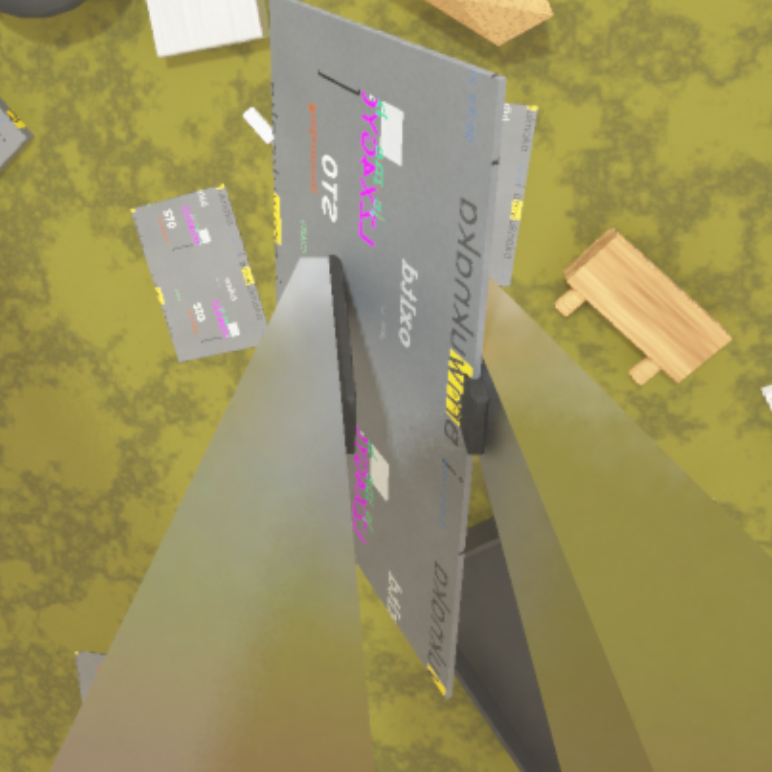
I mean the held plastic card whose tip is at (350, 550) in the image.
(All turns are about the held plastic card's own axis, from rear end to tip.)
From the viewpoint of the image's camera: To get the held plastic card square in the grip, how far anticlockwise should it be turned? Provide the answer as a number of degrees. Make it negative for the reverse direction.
-25
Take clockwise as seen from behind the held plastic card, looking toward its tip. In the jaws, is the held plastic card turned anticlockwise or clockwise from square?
anticlockwise
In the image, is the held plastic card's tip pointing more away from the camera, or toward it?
away
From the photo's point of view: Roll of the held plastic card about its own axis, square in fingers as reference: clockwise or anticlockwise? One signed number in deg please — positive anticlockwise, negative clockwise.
25
